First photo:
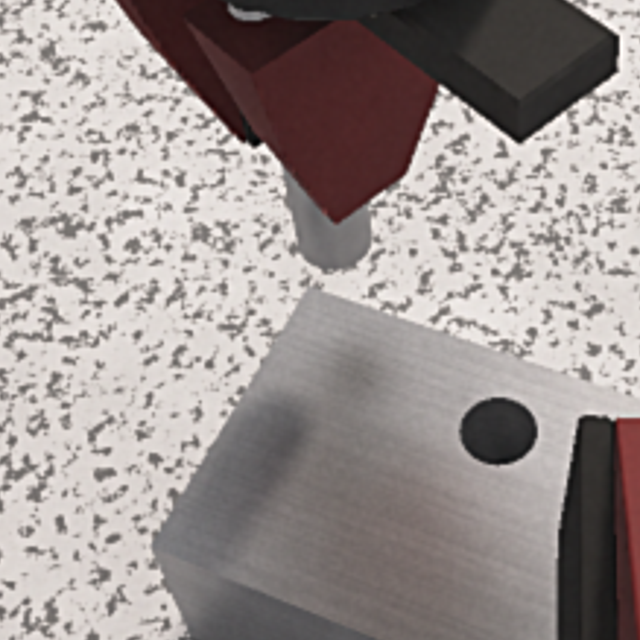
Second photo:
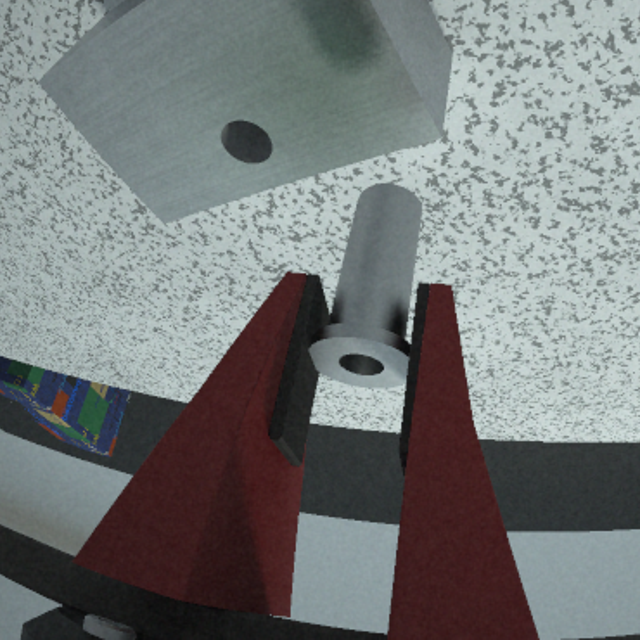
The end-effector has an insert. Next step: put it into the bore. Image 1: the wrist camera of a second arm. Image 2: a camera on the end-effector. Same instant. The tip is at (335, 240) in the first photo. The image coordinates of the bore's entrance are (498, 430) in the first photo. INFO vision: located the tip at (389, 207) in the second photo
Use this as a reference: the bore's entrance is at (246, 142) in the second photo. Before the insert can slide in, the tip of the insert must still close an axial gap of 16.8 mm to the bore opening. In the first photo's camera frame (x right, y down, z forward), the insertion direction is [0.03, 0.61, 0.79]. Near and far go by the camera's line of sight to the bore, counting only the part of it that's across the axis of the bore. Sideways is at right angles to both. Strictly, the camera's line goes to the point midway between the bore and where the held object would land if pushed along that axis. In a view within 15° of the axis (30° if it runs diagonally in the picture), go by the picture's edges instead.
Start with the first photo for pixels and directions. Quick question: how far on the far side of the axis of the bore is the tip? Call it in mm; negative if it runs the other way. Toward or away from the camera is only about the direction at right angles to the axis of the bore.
24.6
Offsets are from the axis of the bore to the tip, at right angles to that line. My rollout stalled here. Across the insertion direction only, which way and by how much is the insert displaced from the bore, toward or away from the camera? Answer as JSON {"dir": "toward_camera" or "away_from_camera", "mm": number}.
{"dir": "away_from_camera", "mm": 24.6}
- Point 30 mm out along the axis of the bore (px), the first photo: (493, 310)
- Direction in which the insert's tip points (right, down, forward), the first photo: [0.03, 0.61, 0.79]
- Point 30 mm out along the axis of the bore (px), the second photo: (190, 260)
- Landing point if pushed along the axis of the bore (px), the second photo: (402, 142)
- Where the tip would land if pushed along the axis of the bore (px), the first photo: (346, 307)
